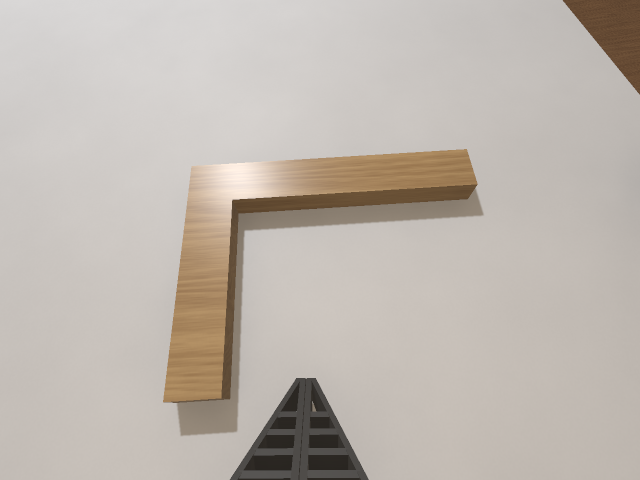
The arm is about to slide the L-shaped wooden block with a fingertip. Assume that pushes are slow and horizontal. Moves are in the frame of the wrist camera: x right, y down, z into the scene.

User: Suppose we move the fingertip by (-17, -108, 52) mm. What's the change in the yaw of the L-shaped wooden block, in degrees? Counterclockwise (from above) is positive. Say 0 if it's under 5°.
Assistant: 0

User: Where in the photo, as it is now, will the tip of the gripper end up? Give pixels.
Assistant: (276, 120)
